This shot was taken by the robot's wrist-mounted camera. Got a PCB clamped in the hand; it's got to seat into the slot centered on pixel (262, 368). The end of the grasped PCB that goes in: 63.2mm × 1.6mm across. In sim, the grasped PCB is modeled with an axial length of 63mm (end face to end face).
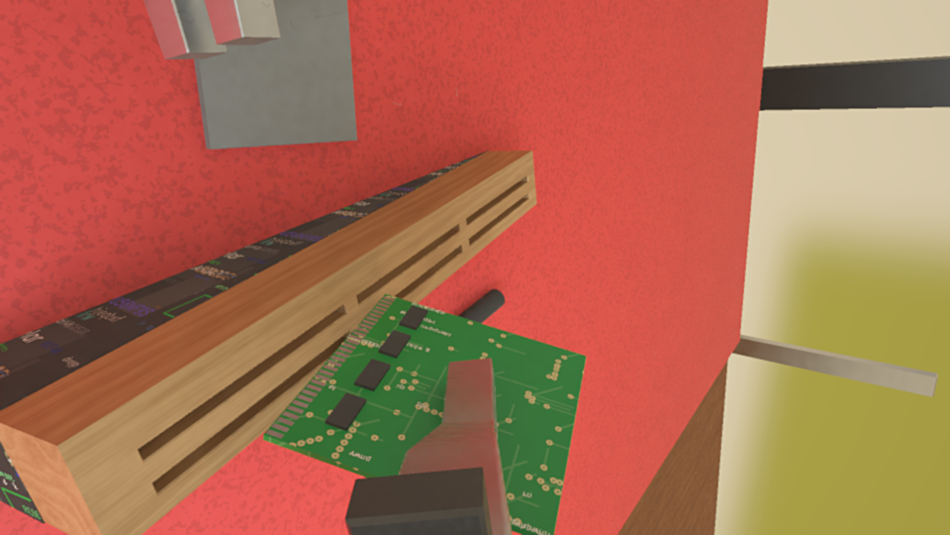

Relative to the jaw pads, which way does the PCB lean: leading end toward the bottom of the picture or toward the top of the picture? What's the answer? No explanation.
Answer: Up
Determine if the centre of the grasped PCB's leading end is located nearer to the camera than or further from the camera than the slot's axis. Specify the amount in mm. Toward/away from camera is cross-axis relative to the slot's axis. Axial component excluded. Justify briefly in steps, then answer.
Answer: Leading end at (334, 353), slot at (262, 368)
Gap along the axis ≈ 9.9 mm
Pushed straight in, it lands at (306, 348)
Its miss has a component of 36.5 px further from the camera
Scale that way ≈ 2.83 px/mm
Offset = 36.5 / 2.83 = 12.9 mm
So: 12.9 mm further
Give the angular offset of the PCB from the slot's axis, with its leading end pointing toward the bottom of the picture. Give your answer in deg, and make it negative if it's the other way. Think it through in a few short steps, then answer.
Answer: Leading end at (334, 353)
50 mm back along its center line: (520, 414)
If it were straight, that would be at (511, 386)
The difference has a component of 25.1 px toward the bottom of the picture
At about 4.42 px/mm, that's 25.1 / 4.42 = 5.7 mm
Its tail end leans asin(5.7 / 50) = 7° that way, so its leading end points toward the top of the picture
So: -7
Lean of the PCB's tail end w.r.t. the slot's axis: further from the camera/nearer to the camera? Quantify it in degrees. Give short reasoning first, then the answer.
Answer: If it were straight, the PCB would be seen about 50° from end-on
It's seen about 70° from end-on
Its tail end leans 70 - 50 = 20° further from the camera, so its leading end points nearer to the camera
So: 20° further
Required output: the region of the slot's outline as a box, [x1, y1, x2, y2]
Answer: [139, 304, 347, 461]
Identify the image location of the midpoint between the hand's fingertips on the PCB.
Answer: (474, 395)
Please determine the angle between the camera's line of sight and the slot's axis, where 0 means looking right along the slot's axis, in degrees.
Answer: 44
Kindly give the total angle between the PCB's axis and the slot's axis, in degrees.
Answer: 21
